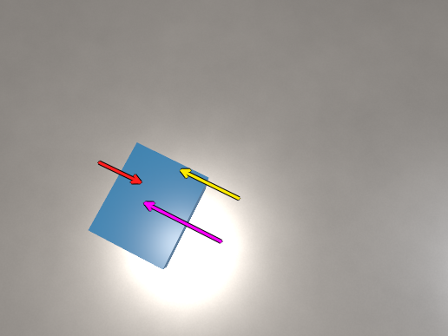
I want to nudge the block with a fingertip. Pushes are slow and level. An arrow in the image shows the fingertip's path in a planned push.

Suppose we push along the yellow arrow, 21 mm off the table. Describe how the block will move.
It slides, and turns counterclockwise by about 25° (seen from above).
